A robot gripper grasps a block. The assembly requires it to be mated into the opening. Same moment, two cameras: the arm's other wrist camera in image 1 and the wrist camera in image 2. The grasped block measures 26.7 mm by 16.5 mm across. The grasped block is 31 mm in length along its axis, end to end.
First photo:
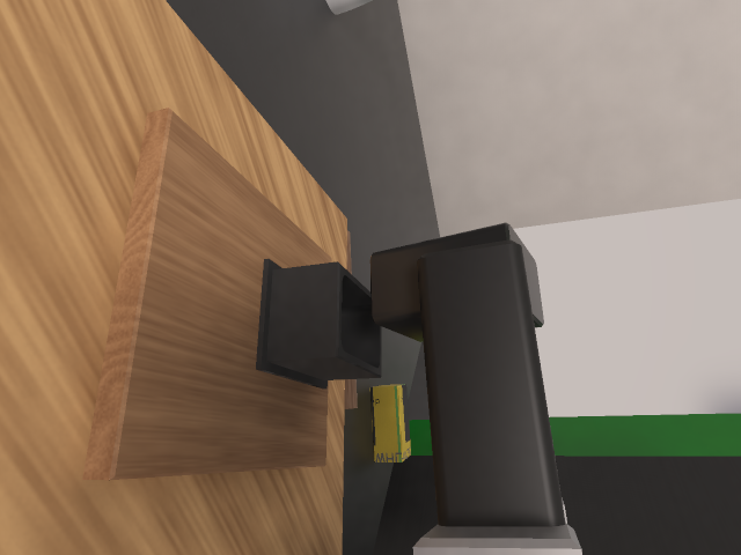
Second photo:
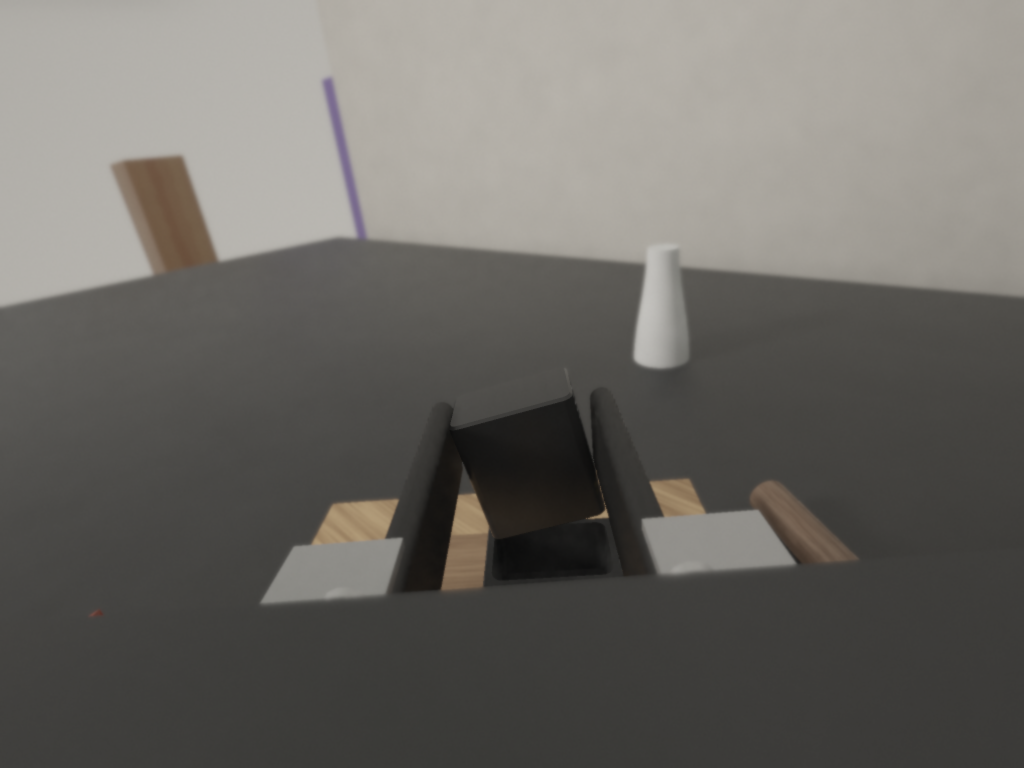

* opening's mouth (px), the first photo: (362, 324)
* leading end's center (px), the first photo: (397, 300)
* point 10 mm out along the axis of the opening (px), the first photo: (403, 321)
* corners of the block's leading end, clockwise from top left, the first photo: (370, 253), (417, 284), (420, 341), (371, 321)
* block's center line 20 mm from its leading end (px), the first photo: (478, 286)
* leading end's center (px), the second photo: (547, 506)
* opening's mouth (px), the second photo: (550, 549)
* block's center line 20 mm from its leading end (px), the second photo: (523, 436)
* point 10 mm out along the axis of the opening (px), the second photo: (547, 516)
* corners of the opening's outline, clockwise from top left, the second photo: (495, 528), (604, 521), (615, 573), (490, 581)
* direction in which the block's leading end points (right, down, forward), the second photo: [0.30, 0.87, 0.39]
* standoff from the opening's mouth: 9 mm
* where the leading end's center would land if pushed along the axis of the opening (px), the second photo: (550, 534)
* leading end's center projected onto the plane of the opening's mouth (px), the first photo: (362, 303)

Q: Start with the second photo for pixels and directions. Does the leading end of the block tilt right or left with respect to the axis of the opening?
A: right

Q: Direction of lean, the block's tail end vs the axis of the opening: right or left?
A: left

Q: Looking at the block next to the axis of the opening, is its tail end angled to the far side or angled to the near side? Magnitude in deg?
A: 1° to the far side

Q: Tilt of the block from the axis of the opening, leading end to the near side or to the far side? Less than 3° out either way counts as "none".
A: none

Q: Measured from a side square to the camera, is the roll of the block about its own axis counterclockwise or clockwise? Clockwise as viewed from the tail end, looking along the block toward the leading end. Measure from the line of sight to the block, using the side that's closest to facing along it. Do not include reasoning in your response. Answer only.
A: clockwise

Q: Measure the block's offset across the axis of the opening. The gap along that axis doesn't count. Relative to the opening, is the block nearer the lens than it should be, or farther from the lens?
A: Farther

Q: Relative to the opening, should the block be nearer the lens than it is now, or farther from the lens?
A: Nearer
